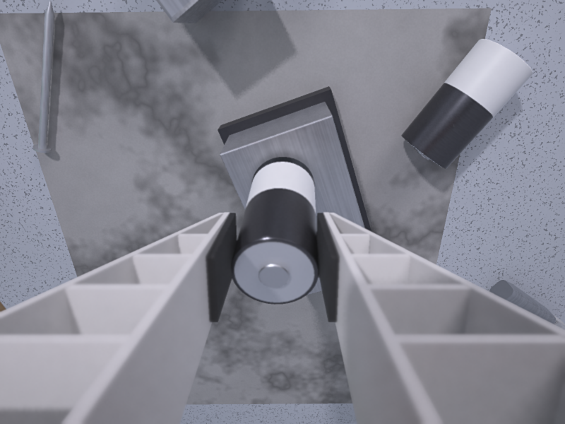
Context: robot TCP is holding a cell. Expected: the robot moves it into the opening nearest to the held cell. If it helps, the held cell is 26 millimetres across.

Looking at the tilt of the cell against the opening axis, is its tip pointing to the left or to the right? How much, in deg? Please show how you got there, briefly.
Tip at [283, 190]
50 mm back along its center line: [274, 274]
If it were straight, that would be at [281, 261]
The difference has a component of 7.6 px to the left
At about 3.45 px/mm, that's 7.6 / 3.45 = 2.2 mm
Its back end leans asin(2.2 / 50) = 3° that way, so its tip points to the right
Answer: Right, 3 degrees

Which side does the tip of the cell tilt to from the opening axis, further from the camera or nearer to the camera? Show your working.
If it were straight, the cell would be seen about 24° from end-on
It's seen about 30° from end-on
Its back end leans 30 - 24 = 6° further from the camera, so its tip points nearer to the camera
Answer: Nearer
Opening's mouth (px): [283, 186]
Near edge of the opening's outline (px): [283, 156]
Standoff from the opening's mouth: 3.3 mm
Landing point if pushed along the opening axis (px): [283, 187]
